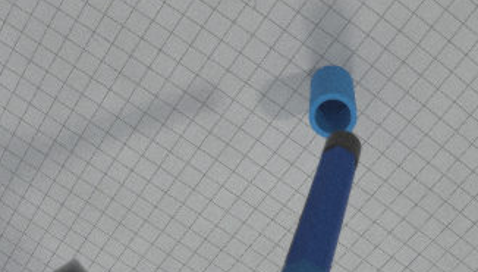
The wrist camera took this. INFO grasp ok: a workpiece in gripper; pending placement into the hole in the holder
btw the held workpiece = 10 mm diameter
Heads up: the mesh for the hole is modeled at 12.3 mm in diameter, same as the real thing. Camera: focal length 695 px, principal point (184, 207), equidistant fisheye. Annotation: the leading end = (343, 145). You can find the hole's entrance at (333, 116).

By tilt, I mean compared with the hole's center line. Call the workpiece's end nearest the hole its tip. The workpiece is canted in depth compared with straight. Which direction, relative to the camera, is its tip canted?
Toward the camera

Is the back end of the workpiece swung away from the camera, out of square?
Yes

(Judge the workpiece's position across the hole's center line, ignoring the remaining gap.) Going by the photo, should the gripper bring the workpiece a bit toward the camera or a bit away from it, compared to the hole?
A bit away from the camera, 7.8 mm.

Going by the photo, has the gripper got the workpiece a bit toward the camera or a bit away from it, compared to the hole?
A bit toward the camera, 7.8 mm.

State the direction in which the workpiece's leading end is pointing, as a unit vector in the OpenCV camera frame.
[0.33, -0.54, 0.78]

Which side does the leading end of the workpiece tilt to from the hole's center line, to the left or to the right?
Right

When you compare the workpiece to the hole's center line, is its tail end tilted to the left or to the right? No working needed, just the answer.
Left

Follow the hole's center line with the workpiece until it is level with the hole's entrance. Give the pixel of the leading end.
(340, 93)

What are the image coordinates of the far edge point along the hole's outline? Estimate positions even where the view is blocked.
(333, 133)

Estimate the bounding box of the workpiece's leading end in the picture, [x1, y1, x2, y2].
[329, 131, 358, 157]

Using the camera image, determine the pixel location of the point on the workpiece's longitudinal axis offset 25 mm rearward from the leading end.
(329, 193)

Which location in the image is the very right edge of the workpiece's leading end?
(358, 145)

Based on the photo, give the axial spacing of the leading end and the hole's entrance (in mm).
41.7

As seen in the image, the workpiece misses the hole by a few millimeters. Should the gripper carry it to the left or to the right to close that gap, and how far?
To the left, 2.9 mm
